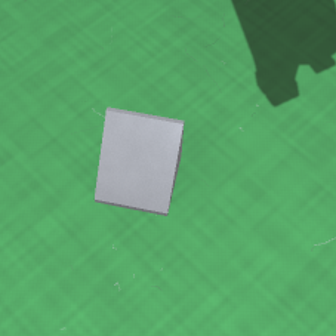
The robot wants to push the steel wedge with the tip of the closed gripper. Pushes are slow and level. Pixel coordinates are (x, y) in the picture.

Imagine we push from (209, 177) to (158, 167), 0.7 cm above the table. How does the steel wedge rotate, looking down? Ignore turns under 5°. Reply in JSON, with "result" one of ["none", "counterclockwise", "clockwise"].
{"result": "none"}
